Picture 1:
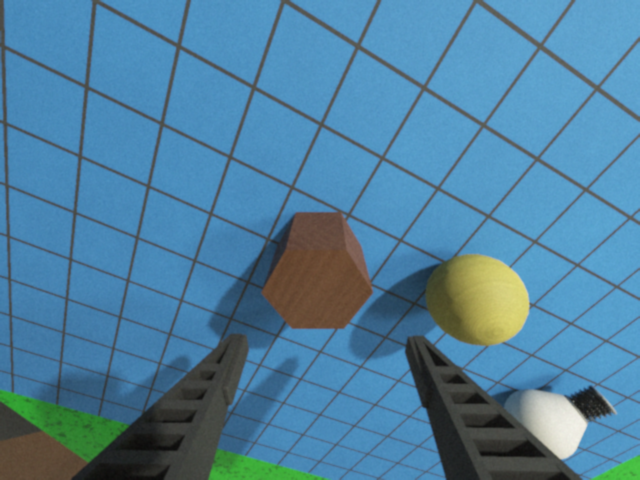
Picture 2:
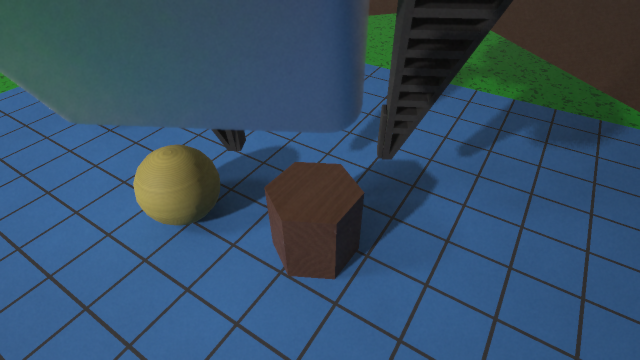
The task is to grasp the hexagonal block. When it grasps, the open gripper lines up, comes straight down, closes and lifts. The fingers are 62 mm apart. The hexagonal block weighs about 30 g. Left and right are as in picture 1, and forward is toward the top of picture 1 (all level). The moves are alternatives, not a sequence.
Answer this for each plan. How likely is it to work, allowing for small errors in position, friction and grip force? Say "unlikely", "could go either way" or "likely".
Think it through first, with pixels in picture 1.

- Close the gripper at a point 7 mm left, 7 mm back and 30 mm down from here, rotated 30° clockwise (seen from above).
Open fingertips: [256, 280] and [364, 329]
Their height above the table: 18 mm
Way in: clear.
The fingers overlap it by 21 mm from their tips.
They meet a corner or a slope.
That's too steep for friction to hold.
Answer: unlikely

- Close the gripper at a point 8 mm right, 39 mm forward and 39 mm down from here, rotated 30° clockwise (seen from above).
Open fingertips: [283, 180] and [398, 243]
Their height above the table: 9 mm
Way in: clear.
The fingers overlap it by 30 mm from their tips.
They only catch its edge, so the first finger pushes it aside.
Answer: unlikely
